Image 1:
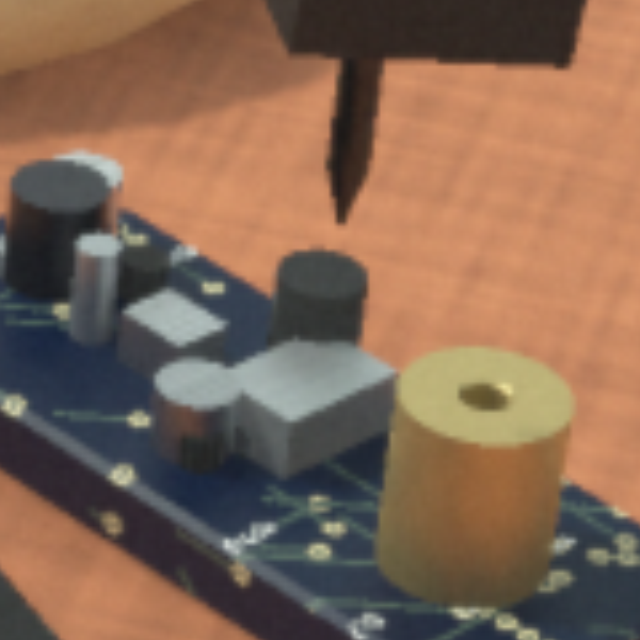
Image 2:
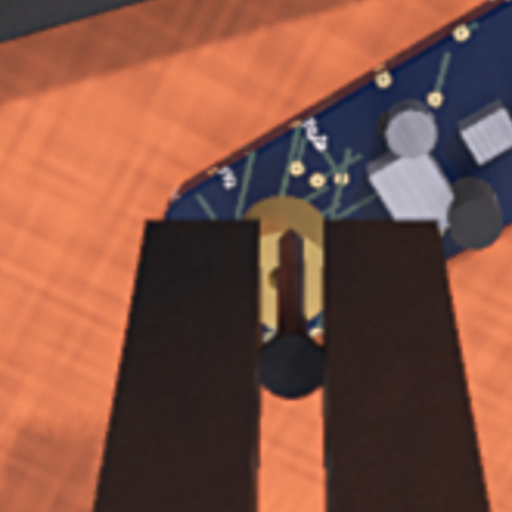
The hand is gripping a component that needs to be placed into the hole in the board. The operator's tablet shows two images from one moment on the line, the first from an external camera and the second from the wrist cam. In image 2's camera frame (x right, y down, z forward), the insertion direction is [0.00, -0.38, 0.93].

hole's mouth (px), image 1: (486, 395)
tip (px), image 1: (340, 225)
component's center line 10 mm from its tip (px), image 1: (358, 91)
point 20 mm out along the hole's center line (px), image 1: (524, 136)
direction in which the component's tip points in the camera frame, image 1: [-0.17, 0.88, 0.45]
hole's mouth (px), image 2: (282, 280)
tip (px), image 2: (290, 229)
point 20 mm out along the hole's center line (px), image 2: (282, 350)
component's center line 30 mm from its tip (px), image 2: (291, 343)
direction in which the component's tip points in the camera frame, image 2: [0.00, -0.38, 0.93]
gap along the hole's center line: 13.2 mm
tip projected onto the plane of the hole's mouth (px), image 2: (290, 190)
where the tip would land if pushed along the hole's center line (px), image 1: (318, 395)

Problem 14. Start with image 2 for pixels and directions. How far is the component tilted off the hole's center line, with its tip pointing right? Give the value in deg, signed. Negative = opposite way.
0

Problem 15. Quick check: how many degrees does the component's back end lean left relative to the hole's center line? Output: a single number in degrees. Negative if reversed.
0

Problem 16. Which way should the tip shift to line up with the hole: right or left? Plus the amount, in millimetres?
left, 0.9 mm

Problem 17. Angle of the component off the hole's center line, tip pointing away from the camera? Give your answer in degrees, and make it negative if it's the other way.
0

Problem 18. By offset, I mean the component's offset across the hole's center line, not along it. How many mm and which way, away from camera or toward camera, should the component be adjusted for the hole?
11.2 mm away from the camera.

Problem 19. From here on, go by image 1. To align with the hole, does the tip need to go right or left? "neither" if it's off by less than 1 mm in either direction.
right

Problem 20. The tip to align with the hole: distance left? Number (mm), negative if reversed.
-10.9
